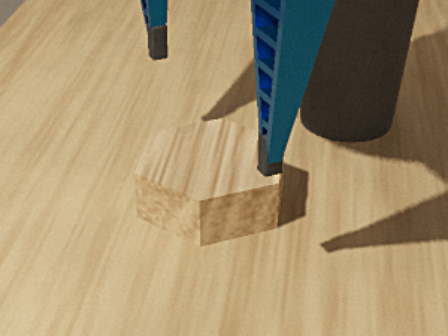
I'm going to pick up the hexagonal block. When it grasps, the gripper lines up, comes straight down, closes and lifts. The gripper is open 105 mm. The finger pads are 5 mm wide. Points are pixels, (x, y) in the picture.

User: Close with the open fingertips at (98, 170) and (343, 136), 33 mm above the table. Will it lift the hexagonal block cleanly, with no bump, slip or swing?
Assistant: No
